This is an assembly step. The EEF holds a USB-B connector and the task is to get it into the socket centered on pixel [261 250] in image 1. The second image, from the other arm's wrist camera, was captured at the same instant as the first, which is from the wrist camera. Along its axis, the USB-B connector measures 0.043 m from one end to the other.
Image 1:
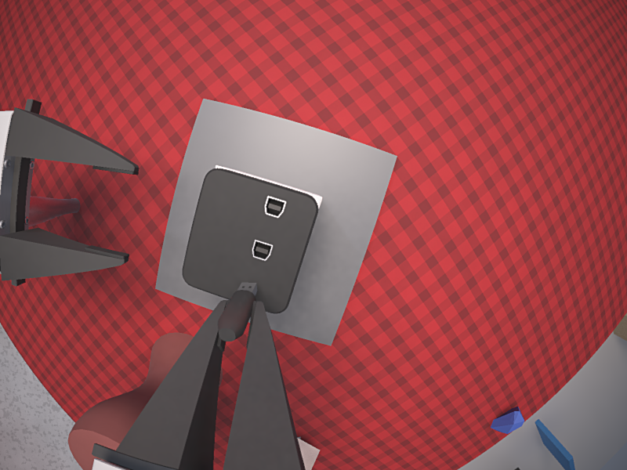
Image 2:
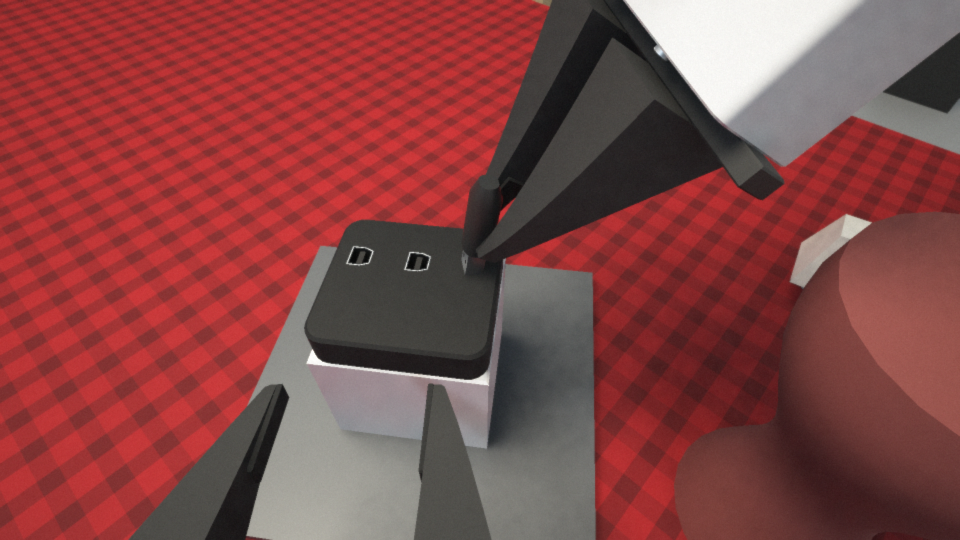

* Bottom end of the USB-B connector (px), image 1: (249, 288)
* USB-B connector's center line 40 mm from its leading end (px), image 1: (229, 330)
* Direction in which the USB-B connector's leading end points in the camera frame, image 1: [0.03, -0.28, 0.96]
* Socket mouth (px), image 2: (418, 261)
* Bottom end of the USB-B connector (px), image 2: (472, 267)
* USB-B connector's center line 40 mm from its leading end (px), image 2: (487, 189)
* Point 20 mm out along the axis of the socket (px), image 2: (412, 225)
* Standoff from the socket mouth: 0.7 mm
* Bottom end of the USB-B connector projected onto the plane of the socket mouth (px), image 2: (472, 268)
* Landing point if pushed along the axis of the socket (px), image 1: (250, 288)
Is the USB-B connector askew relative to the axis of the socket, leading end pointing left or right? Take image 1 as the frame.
Right
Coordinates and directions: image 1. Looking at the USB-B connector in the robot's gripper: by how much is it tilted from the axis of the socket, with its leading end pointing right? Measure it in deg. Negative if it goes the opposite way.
3
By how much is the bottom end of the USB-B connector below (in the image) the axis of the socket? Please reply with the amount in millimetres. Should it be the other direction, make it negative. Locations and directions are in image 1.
20.3
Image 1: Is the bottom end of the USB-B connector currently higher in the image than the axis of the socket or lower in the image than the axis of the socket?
Lower
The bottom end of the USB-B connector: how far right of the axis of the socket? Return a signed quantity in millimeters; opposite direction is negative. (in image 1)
-6.9
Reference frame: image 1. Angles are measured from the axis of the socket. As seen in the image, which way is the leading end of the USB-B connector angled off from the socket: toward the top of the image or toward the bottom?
top
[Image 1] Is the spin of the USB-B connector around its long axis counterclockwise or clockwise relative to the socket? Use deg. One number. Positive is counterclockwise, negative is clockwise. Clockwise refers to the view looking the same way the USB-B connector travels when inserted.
19
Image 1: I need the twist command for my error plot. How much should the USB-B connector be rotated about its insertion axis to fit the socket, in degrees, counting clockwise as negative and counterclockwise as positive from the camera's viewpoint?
-19°
